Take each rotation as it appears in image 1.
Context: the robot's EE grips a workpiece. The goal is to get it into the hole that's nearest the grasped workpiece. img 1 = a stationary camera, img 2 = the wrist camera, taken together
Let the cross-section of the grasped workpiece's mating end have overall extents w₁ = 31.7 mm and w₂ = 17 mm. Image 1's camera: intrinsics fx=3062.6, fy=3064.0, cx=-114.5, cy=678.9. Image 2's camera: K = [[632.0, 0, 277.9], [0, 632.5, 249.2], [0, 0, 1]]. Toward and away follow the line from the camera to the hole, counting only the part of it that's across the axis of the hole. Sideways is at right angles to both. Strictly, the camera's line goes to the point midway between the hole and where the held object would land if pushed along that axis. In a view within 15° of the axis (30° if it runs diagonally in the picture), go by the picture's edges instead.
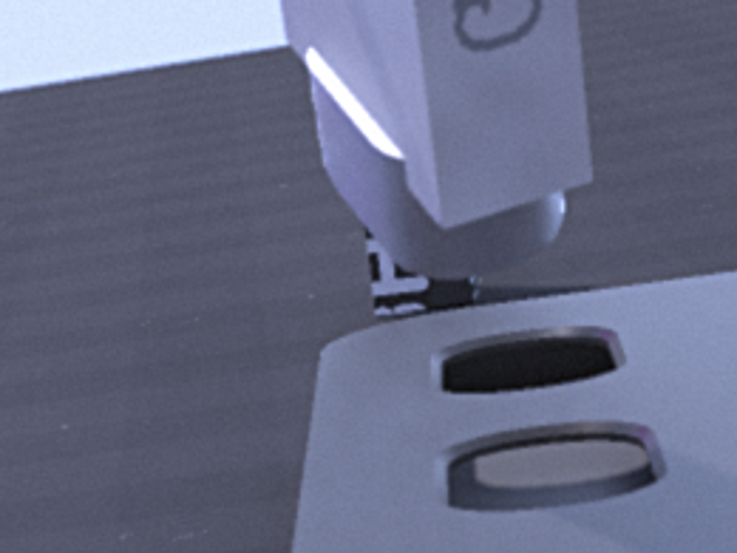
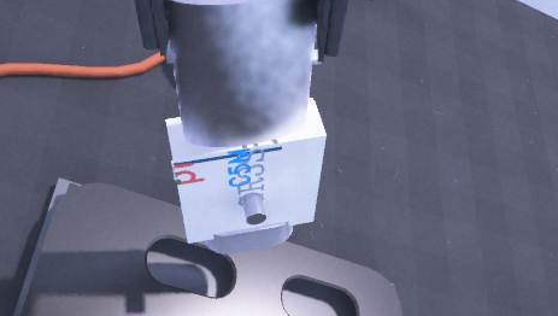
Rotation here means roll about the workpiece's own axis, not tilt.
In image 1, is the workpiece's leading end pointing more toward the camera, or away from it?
away
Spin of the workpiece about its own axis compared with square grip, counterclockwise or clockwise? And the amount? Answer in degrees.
14 degrees counterclockwise
